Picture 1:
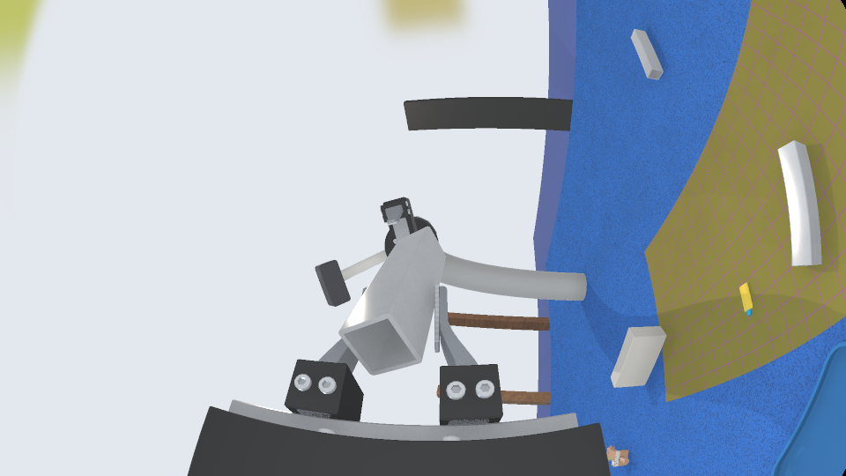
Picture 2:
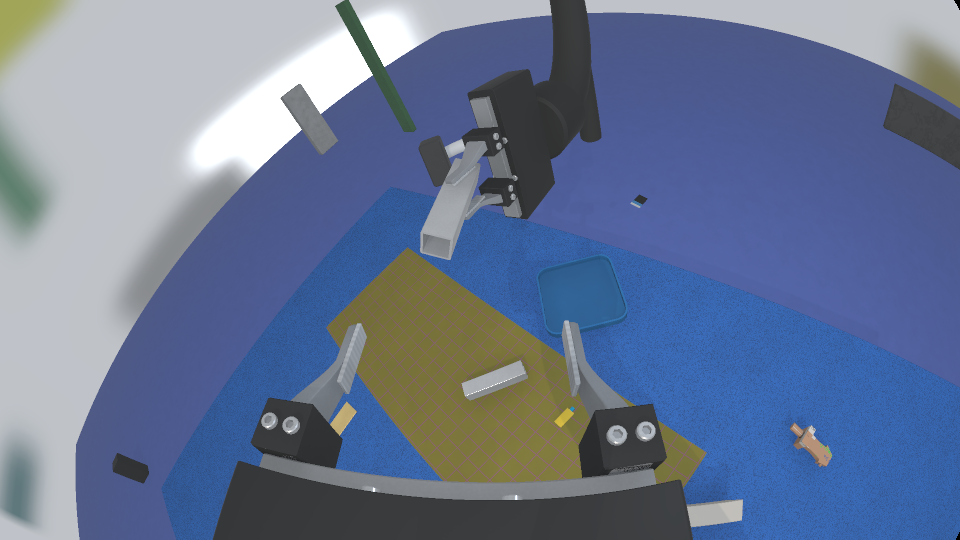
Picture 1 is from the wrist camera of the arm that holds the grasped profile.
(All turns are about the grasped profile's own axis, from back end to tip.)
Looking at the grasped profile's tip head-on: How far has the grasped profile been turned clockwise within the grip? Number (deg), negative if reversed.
26
